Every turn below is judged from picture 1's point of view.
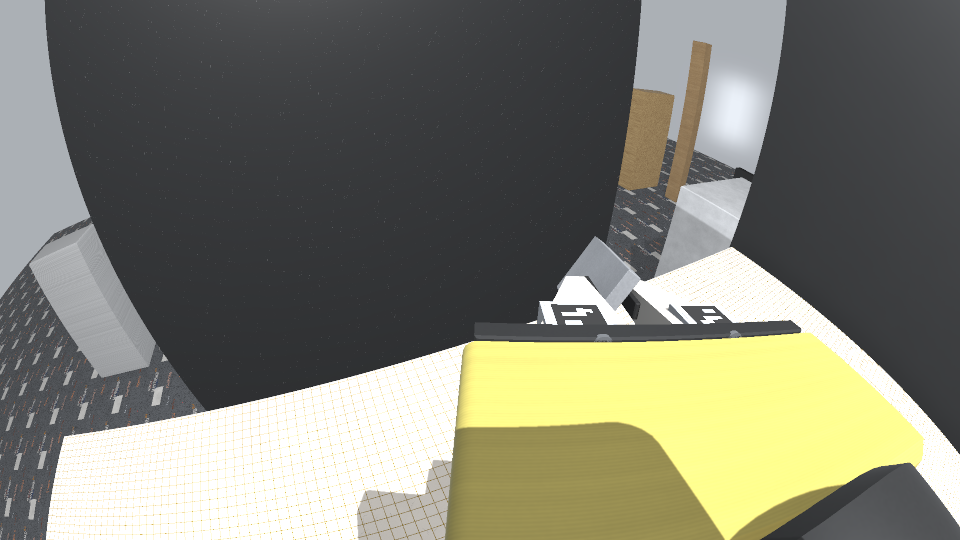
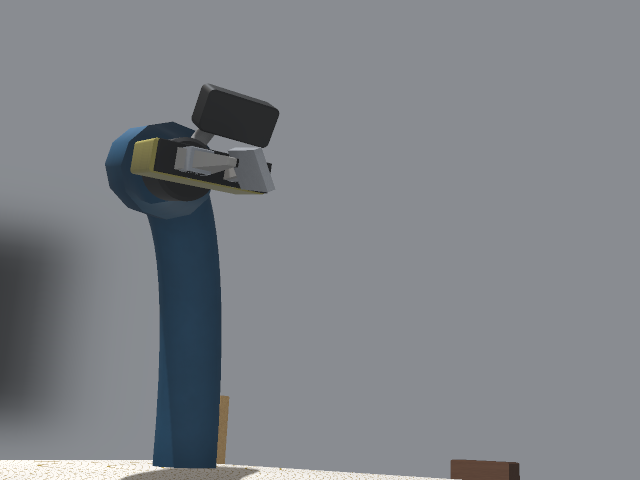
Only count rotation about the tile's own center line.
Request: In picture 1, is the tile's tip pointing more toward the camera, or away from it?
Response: Away

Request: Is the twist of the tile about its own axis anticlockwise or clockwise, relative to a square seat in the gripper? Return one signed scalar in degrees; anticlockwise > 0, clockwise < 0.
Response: -32
